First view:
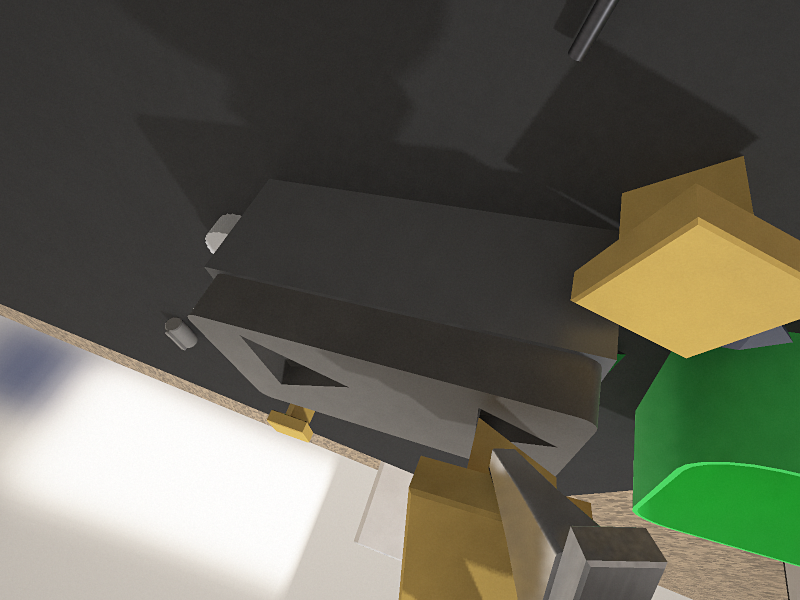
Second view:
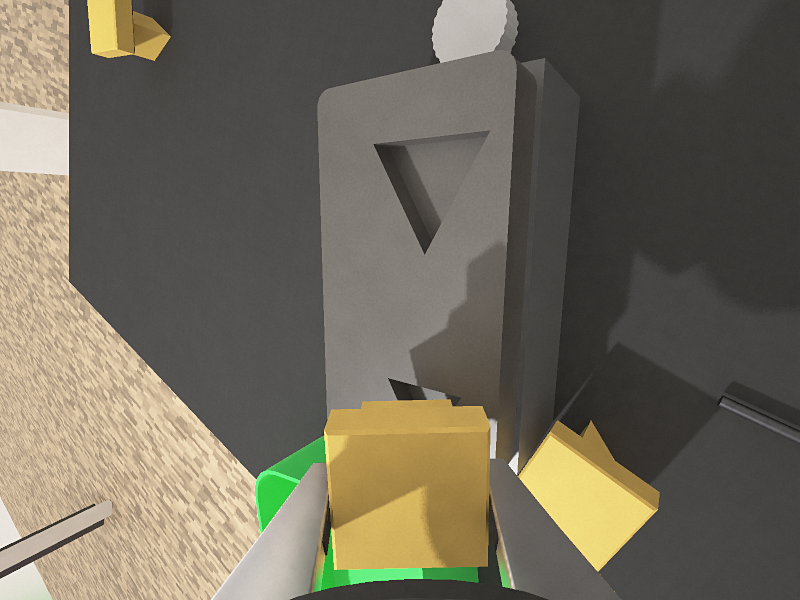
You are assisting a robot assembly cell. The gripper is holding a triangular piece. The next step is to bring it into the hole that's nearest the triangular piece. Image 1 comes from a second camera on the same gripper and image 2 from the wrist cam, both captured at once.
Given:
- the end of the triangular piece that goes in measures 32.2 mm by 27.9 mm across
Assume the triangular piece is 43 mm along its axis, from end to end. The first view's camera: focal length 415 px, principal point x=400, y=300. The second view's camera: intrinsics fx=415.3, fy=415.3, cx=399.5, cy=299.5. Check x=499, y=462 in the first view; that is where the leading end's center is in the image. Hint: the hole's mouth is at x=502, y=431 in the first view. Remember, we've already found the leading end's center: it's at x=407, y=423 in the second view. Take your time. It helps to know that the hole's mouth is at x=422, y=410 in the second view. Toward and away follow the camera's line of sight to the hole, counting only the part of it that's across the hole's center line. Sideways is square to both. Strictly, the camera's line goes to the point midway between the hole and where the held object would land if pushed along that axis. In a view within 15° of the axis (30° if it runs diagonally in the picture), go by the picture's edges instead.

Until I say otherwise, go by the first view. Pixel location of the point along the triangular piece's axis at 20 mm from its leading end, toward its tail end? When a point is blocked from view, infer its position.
x=493, y=508
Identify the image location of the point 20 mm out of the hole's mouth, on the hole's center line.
x=491, y=489
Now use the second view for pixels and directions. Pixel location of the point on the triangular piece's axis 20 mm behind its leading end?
x=407, y=454
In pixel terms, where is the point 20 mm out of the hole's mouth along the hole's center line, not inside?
x=392, y=431
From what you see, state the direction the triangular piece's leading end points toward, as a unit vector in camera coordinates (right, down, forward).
[0.00, -0.21, 0.98]
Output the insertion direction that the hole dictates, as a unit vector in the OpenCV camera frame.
[0.56, -0.16, 0.81]
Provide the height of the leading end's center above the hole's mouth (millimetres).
10.7
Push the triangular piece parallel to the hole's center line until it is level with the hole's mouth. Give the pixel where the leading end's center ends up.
x=422, y=412
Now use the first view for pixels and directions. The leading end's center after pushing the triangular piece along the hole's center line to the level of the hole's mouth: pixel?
x=505, y=432
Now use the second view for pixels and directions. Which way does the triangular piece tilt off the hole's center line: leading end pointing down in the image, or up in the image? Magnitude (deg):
24 degrees up
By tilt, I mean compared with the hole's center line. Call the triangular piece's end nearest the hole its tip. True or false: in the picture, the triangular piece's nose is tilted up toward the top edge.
True
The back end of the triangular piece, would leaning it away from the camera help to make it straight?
Yes
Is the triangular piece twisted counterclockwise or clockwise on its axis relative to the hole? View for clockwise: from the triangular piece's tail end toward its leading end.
Counterclockwise
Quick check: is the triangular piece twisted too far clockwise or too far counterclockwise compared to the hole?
counterclockwise
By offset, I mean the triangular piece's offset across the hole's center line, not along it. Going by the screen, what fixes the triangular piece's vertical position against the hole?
Bring it higher
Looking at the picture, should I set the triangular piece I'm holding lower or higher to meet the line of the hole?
higher
